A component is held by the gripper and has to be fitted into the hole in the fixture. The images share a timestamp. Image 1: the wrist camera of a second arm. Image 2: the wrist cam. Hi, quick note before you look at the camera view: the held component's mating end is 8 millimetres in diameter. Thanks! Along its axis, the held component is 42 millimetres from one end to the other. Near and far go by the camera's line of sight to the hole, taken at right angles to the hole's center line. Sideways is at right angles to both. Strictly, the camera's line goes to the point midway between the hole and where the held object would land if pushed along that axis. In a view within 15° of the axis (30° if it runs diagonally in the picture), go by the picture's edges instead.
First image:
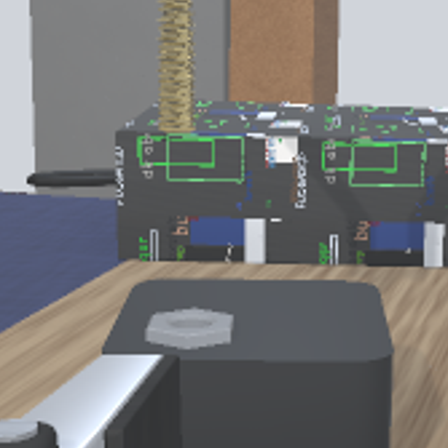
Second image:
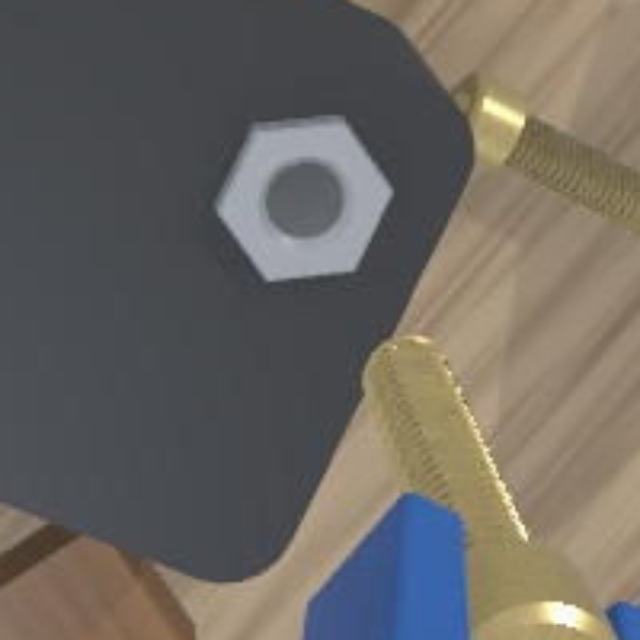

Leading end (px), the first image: [177, 129]
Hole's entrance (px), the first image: [191, 320]
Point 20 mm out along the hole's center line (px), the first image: [190, 233]
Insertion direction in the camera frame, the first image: [-0.04, 0.98, 0.22]
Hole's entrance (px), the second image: [306, 203]
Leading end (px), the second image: [405, 375]
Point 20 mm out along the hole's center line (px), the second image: [331, 275]
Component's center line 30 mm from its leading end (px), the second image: [489, 582]
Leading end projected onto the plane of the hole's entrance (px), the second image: [333, 197]
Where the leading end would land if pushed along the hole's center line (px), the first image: [177, 323]
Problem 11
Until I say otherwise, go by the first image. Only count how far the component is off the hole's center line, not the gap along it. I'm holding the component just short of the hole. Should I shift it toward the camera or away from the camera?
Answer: I should shift it away from the camera.
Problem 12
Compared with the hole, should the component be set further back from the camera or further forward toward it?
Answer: Further back
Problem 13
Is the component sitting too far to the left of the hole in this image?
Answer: Yes
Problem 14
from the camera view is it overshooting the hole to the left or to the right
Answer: to the left
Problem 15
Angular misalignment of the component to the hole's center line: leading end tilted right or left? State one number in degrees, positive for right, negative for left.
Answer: 0
